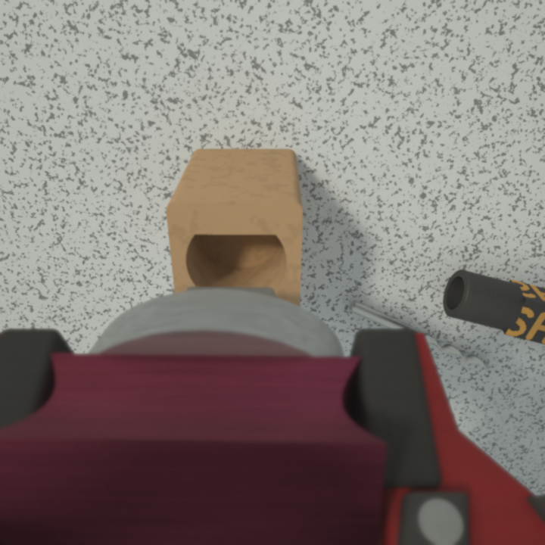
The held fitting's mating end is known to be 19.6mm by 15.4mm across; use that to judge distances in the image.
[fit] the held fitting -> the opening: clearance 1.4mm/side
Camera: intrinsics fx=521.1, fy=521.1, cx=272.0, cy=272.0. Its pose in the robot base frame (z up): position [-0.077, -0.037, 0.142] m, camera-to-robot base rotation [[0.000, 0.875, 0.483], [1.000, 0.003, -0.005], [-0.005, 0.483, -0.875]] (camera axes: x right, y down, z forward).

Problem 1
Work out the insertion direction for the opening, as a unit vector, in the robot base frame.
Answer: [0.00, 0.00, -1.00]

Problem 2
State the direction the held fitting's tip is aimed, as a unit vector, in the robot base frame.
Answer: [0.17, 0.01, -0.99]

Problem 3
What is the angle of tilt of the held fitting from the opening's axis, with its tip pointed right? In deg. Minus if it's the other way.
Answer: 2

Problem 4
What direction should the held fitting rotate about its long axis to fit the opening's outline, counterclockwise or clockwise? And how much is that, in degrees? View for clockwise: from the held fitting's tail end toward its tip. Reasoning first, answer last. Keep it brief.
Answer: Across its tip, its midline runs from (183, 311) to (278, 312)
Matched to the opening, that would run from (183, 311) to (278, 312)
So it's rolled about 0°
=> 0 degrees

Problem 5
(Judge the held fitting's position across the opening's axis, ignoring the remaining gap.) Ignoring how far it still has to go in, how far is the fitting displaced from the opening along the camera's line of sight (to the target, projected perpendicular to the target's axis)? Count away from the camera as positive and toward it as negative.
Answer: +2.1 mm

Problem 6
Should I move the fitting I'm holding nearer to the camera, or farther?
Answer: I should move it nearer.

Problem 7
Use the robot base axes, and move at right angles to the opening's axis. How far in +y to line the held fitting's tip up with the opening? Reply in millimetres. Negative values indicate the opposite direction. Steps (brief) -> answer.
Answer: Move right ≈ -0.3 mm, along [0.15, 0.99, 0.00]
Move away from the camera ≈ -2.1 mm, along [0.99, -0.15, 0.00]
y: -0.3 × 0.99 + -2.1 × -0.15 = 0.0 mm
=> 0.0

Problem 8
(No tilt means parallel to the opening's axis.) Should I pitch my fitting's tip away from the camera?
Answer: No.

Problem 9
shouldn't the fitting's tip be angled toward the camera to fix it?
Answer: yes
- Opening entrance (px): (236, 263)
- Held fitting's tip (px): (230, 312)
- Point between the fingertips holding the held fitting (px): (214, 361)
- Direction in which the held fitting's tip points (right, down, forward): [0.02, -0.33, 0.94]
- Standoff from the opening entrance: 16.6 mm
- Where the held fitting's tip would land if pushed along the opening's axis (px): (236, 271)
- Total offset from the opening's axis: 2.1 mm
